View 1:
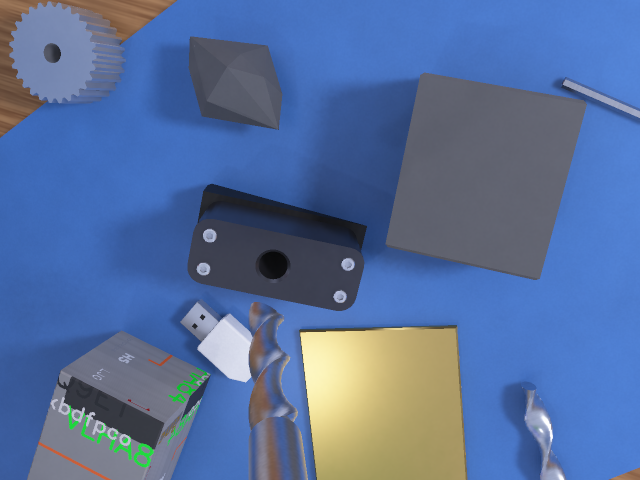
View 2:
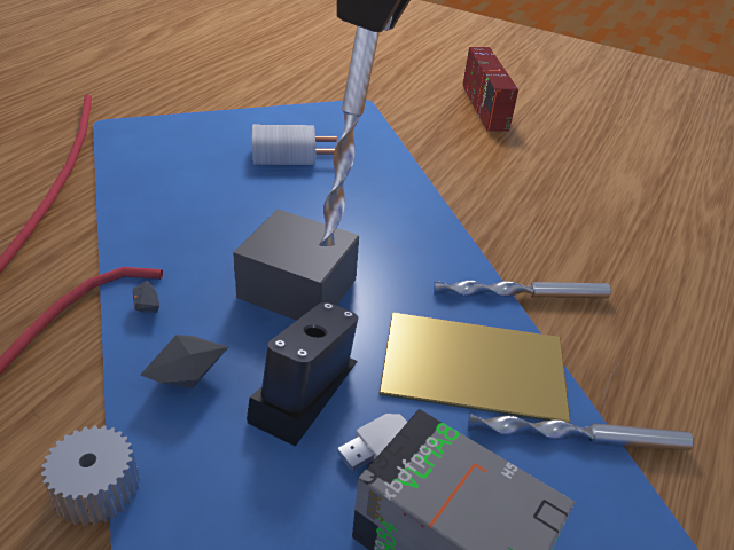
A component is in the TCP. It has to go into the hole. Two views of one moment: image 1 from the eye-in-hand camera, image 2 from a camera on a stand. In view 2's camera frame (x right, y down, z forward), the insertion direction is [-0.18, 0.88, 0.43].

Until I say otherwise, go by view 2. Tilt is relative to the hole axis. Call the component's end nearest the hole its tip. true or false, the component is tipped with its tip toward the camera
true
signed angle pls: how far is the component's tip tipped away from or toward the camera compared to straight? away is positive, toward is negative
-4°
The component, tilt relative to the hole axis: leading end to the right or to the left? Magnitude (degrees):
left, 1 degree
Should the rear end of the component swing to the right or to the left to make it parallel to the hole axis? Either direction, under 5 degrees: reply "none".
none
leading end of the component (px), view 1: (266, 312)
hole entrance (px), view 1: (272, 266)
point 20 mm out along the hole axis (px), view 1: (270, 286)
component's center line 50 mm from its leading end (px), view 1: (273, 411)
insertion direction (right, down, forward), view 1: [-0.03, -0.26, 0.96]
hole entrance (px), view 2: (315, 331)
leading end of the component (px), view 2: (326, 244)
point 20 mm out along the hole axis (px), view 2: (321, 294)
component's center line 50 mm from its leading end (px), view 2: (348, 134)
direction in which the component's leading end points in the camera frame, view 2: [-0.20, 0.91, 0.36]
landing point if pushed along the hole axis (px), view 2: (312, 330)
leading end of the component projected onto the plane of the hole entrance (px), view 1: (272, 261)
